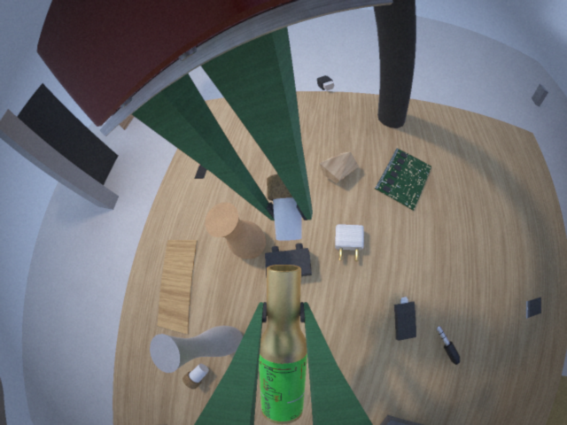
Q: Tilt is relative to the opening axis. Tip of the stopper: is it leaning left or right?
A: Right.

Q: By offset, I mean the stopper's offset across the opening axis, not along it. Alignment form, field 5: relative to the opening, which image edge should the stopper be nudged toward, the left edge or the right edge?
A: Left edge

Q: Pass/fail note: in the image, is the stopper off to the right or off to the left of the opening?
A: Off to the right

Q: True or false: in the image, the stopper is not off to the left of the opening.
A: True
